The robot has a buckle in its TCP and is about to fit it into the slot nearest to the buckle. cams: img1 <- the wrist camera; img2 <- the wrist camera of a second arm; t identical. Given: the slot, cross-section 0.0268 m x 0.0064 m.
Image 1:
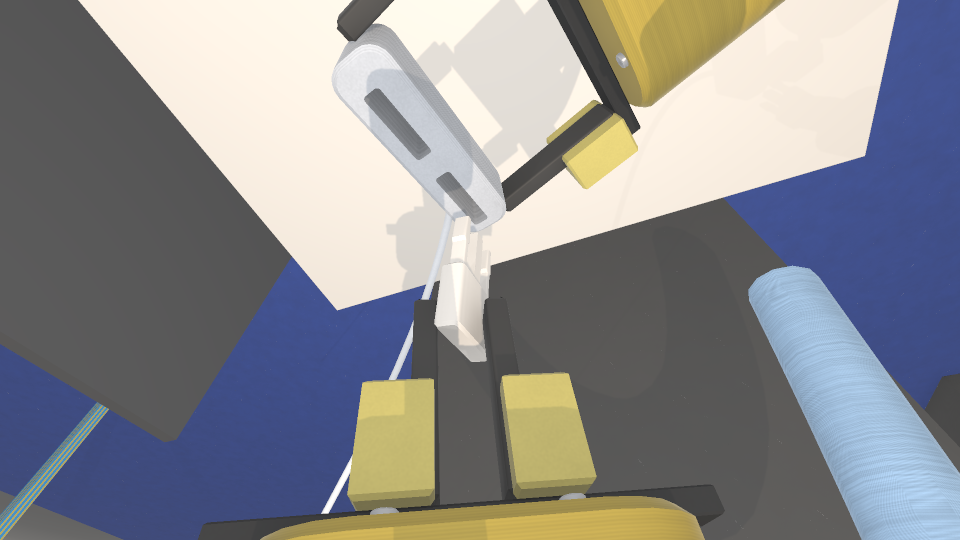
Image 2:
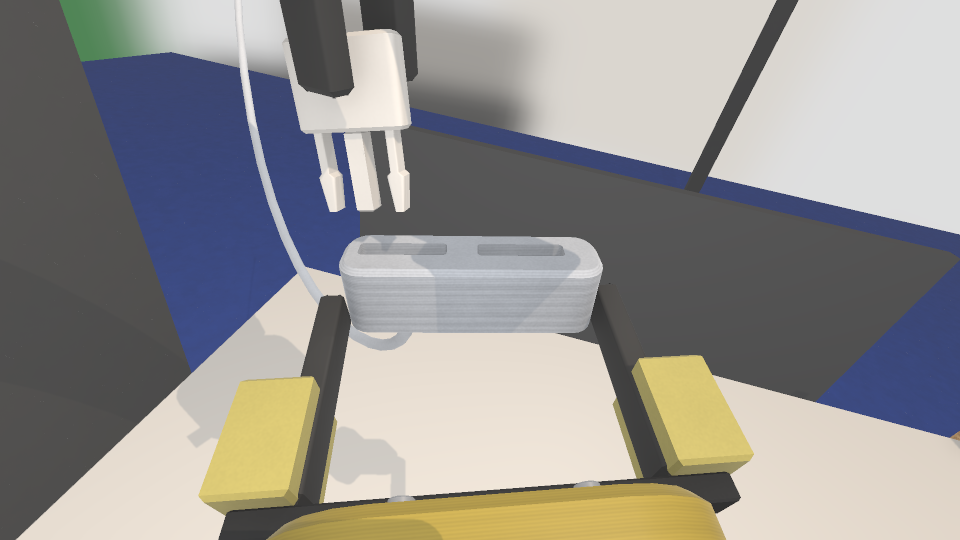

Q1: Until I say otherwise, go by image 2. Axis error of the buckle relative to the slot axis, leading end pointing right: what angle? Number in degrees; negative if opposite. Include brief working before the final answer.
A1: Leading end at (369, 209)
20 mm back along its center line: (357, 137)
If it were straight, that would be at (359, 140)
The difference has a component of 1.6 px left
At about 3.88 px/mm, that's 1.6 / 3.88 = 0.4 mm
Its rear end leans asin(0.4 / 20) = 1° that way, so its leading end points right
Answer: +1
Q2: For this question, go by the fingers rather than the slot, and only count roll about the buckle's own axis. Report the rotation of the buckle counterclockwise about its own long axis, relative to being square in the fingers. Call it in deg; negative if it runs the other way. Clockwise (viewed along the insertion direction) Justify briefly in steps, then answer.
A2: Across its leading end, its midline runs from (333, 209) to (407, 209)
Square in the fingers, that would run from (345, 205) to (396, 214)
So it's rolled about 26° counterclockwise
Answer: +26
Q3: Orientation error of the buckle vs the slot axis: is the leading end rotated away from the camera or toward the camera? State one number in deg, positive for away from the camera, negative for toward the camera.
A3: -13
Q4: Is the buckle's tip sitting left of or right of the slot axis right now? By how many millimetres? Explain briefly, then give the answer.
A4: Leading end at (369, 209), slot at (403, 248)
Gap along the axis ≈ 12.4 mm
Pushed straight in, it lands at (375, 245)
Its miss has a component of 27.1 px left
Scale that way ≈ 3.33 px/mm
Offset = 27.1 / 3.33 = 8.1 mm
Answer: Left, 8.1 mm
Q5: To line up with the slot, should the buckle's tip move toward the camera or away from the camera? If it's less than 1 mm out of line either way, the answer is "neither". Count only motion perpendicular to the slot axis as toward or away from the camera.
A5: Toward
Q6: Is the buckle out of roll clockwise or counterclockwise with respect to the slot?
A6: Clockwise
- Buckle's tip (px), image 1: (474, 236)
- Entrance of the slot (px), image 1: (462, 199)
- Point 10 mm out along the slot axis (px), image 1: (464, 215)
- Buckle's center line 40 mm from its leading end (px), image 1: (465, 333)
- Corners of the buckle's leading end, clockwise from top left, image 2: (329, 211), (338, 207), (410, 206), (403, 211)
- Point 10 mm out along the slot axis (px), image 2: (400, 220)
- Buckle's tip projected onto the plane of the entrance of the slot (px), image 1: (471, 216)
